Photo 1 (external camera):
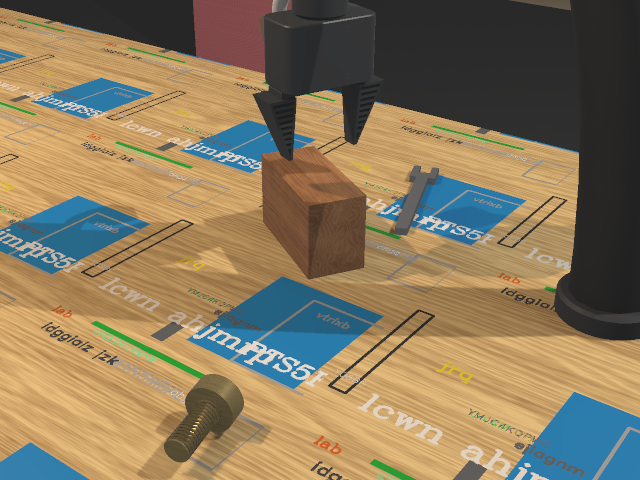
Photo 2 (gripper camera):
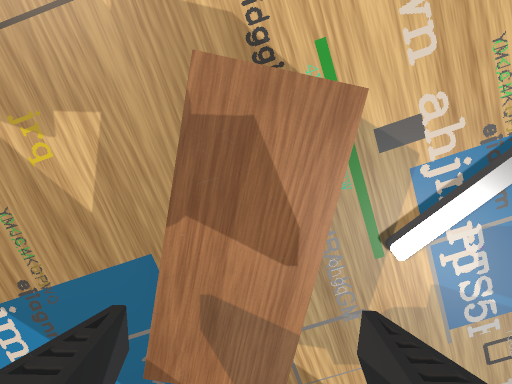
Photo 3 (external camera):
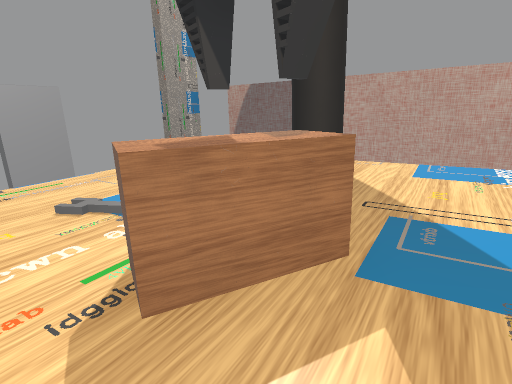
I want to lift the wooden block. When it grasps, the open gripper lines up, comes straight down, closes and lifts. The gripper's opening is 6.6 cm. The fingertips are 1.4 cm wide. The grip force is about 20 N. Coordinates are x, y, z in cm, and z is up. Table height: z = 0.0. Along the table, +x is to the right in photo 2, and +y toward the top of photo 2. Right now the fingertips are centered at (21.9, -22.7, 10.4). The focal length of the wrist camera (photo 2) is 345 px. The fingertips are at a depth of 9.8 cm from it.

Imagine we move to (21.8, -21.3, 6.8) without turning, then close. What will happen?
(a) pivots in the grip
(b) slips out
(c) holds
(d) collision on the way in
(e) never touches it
c

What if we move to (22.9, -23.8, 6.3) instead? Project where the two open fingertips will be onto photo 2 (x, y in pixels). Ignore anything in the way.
(191, 284) and (352, 288)

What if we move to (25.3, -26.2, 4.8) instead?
(250, 316) and (390, 319)

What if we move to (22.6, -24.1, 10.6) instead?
(157, 372) and (385, 376)
